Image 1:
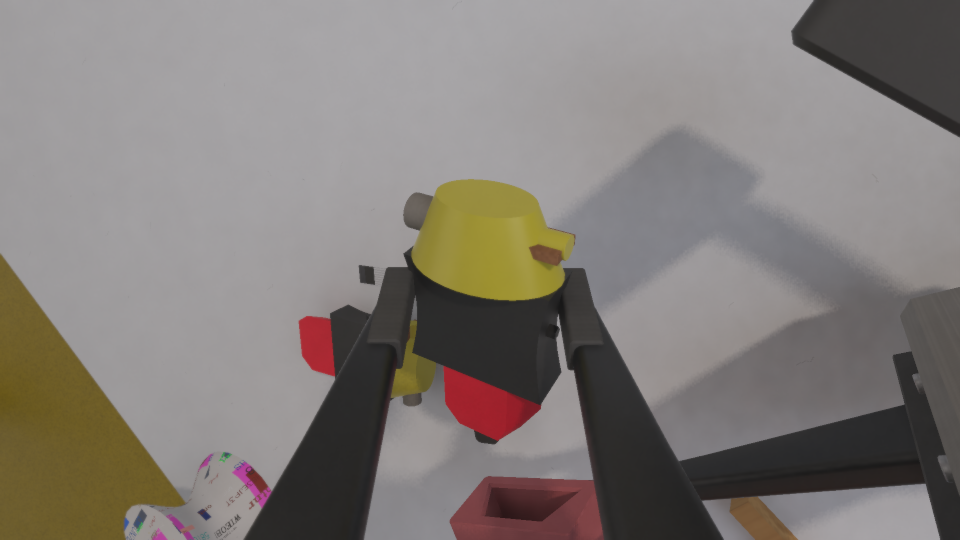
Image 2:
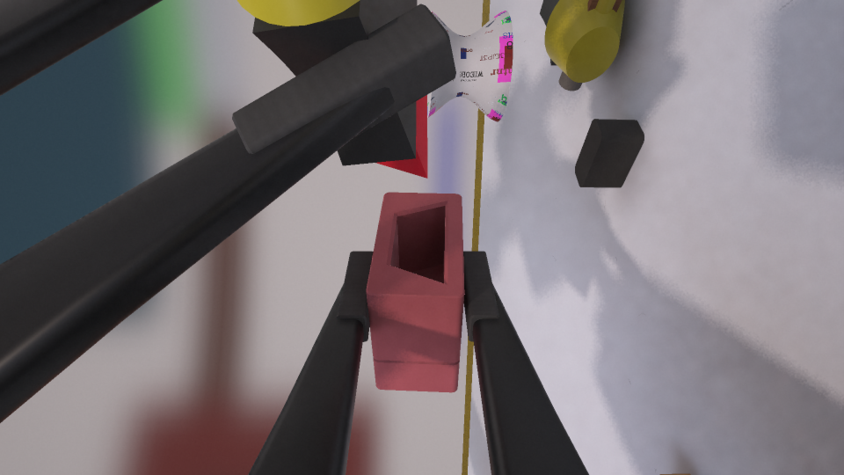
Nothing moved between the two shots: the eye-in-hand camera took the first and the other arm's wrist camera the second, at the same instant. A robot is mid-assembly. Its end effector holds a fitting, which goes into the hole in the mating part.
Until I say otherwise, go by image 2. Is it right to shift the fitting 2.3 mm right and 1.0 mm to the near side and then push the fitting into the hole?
Not yet. Swing the fitting's back end 11° right and 29° to the far side, pivoting on its tip. Then make that move, and push it straight in.
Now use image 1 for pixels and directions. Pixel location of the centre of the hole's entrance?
(522, 501)
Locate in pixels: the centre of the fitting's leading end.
(484, 422)
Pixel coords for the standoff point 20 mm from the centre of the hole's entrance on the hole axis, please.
(502, 448)
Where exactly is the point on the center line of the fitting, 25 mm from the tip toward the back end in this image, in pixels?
(485, 365)
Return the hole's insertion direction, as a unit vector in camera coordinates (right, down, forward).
[0.34, 0.93, 0.16]
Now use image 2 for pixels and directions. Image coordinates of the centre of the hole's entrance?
(419, 237)
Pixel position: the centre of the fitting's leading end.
(409, 141)
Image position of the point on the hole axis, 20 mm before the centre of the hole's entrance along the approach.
(418, 180)
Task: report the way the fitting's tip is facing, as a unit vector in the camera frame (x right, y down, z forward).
[0.20, 0.37, 0.91]
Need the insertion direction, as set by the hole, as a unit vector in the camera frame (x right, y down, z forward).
[0.01, 0.78, 0.63]
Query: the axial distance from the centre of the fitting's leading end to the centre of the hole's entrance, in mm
31.0
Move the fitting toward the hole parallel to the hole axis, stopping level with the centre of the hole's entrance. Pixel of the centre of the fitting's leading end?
(411, 235)
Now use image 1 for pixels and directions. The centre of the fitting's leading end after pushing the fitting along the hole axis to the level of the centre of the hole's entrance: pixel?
(516, 506)
